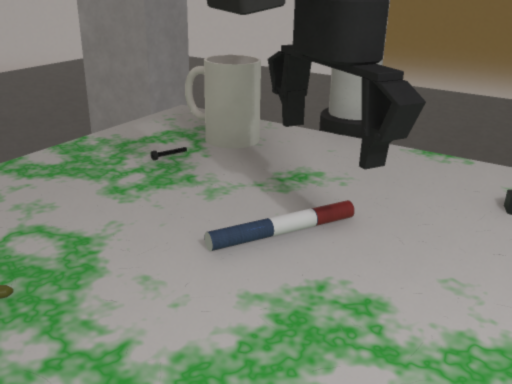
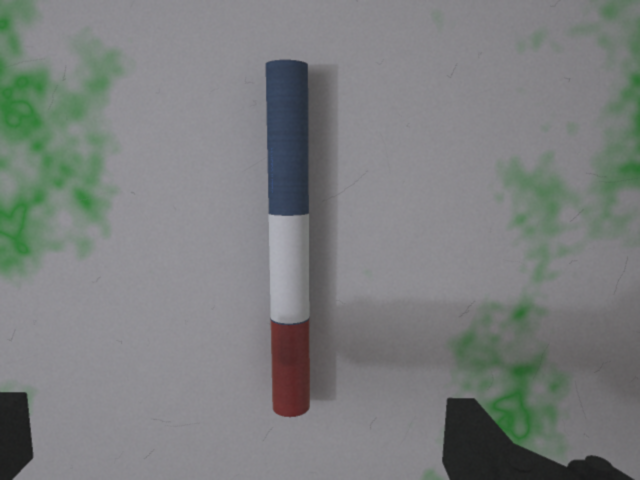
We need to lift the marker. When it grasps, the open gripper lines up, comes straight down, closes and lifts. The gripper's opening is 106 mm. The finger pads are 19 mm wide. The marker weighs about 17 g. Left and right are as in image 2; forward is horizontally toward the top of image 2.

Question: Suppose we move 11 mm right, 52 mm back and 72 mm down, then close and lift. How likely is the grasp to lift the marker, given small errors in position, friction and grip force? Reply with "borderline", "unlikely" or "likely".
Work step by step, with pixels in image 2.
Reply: Open fingertips: (174, 436) and (415, 439)
Their height above the table: 7 mm
Way in: clear.
Between the pads: nothing. They close 6 mm to the side of it.
Answer: unlikely

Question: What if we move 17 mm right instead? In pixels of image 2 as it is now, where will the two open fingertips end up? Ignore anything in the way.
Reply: (96, 425) and (508, 430)

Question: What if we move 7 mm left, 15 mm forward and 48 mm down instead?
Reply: (91, 309) and (387, 313)

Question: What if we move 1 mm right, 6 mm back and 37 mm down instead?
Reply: (105, 377) and (415, 382)
